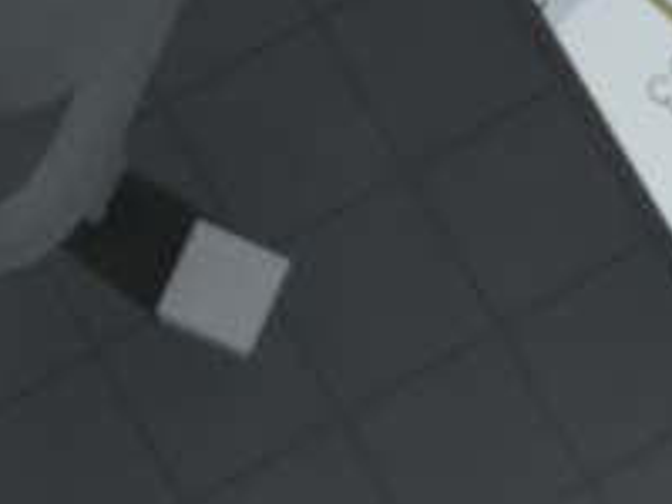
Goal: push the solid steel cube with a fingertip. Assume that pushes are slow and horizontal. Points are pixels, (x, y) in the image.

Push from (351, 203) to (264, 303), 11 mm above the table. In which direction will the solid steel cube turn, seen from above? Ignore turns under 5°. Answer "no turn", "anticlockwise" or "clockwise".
clockwise
